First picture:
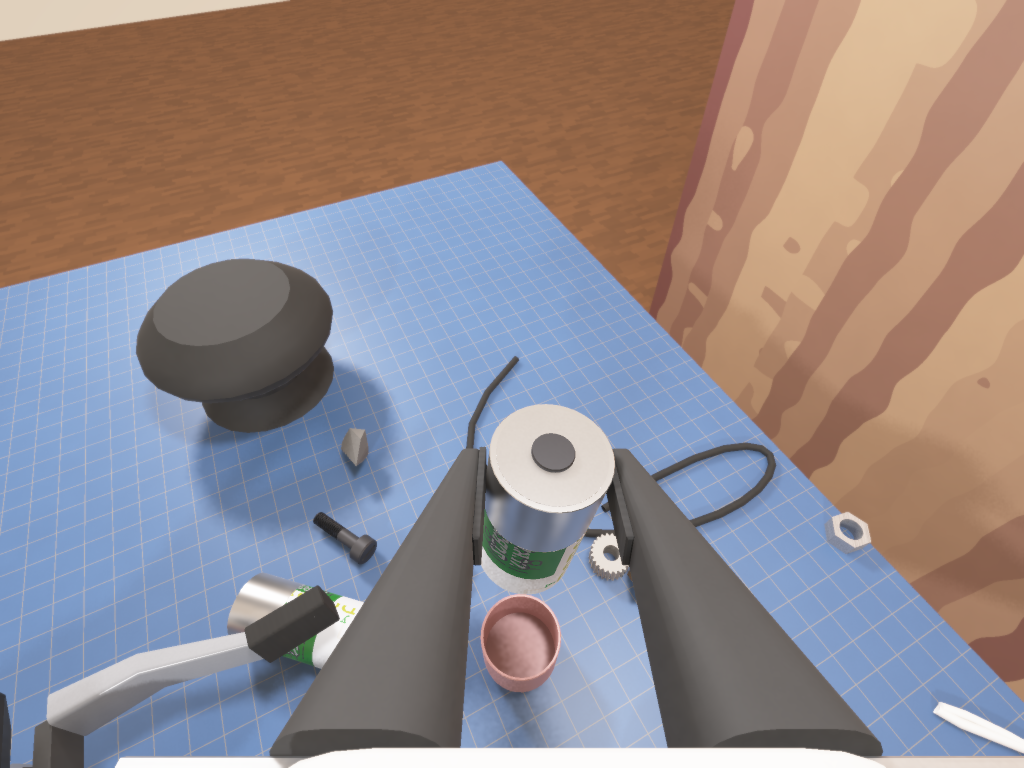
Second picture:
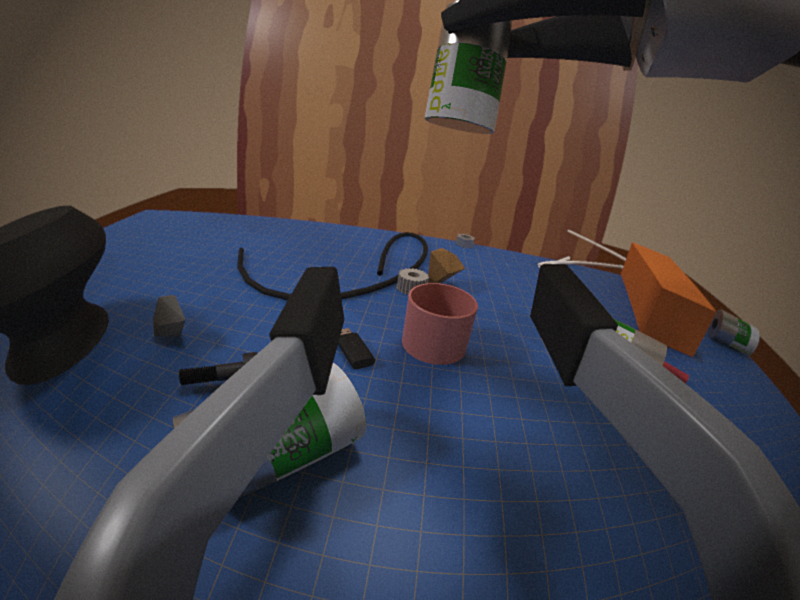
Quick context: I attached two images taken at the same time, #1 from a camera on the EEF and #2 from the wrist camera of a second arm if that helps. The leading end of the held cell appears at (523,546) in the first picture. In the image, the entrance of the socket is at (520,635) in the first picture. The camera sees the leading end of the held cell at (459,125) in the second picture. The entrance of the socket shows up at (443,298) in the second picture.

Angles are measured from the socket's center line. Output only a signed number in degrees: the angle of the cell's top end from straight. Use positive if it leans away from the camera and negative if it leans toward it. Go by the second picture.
6
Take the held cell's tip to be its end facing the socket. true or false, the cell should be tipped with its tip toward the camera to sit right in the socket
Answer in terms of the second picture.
false
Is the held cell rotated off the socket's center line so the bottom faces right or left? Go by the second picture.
Left
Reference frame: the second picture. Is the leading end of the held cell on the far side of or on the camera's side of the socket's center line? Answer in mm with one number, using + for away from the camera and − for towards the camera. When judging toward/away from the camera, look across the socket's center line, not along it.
2.9
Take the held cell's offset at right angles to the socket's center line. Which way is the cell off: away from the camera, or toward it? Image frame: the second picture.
away
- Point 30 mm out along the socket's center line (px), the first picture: (521,617)
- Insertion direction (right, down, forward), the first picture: [0.00, 0.63, 0.78]
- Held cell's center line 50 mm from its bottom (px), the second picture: (475,33)
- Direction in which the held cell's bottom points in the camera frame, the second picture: [-0.17, 0.91, 0.39]
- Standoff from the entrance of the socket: 88.9 mm
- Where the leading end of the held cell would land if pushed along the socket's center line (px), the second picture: (431,294)
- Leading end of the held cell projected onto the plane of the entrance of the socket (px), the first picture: (520,618)
